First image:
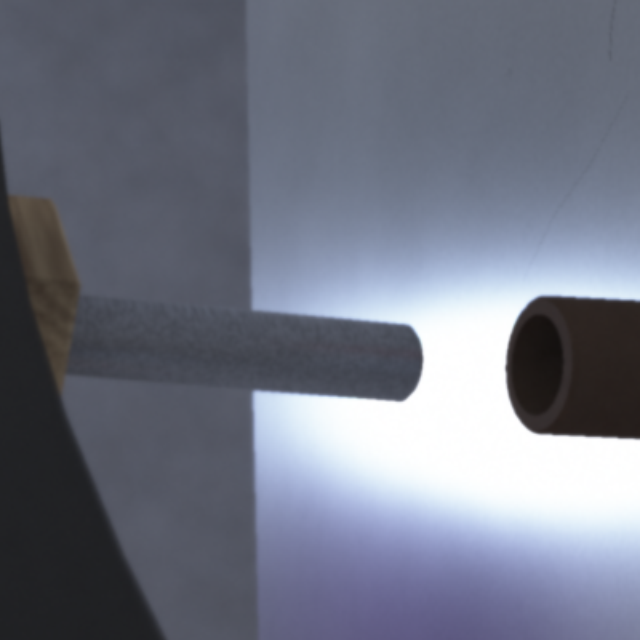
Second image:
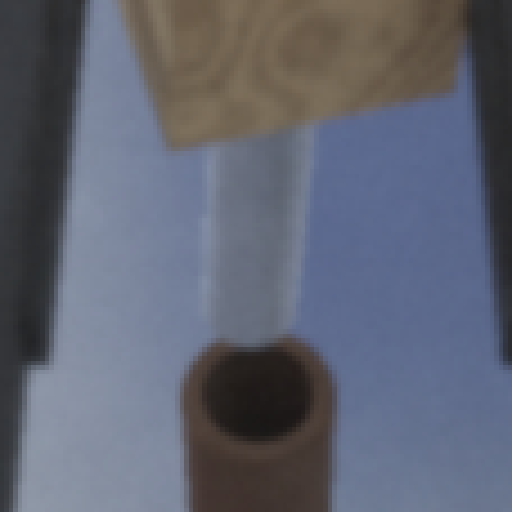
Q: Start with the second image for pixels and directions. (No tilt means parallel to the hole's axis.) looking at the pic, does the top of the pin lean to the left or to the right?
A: right
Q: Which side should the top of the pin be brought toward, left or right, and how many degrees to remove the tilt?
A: Left, 3°
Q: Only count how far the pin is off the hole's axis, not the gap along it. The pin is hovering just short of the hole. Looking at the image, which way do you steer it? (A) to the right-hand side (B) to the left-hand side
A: A
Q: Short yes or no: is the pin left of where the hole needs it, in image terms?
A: Yes
